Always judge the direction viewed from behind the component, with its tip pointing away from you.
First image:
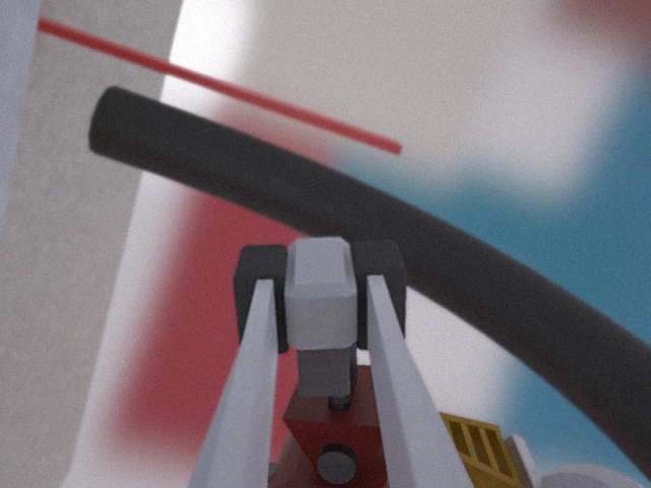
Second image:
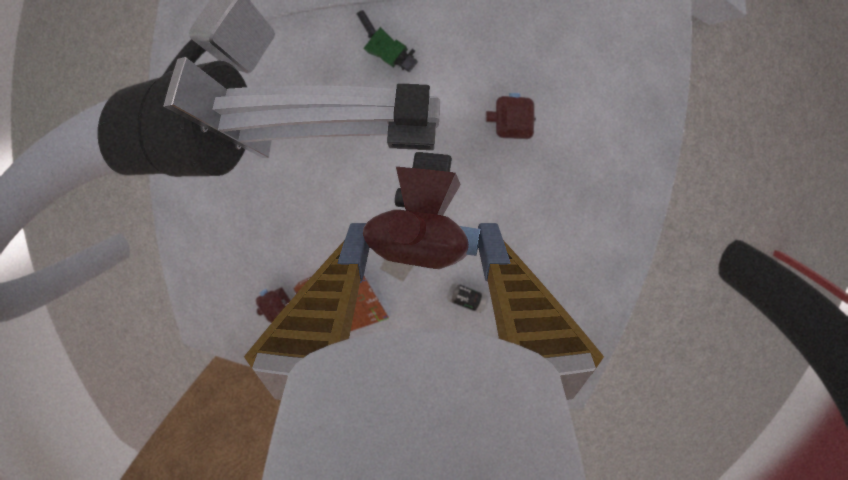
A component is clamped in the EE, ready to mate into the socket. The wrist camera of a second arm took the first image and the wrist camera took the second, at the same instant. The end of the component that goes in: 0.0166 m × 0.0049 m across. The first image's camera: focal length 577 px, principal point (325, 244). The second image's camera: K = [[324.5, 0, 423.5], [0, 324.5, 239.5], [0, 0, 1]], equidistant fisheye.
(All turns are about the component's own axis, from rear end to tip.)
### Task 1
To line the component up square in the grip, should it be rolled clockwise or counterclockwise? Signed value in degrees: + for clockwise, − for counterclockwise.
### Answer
12
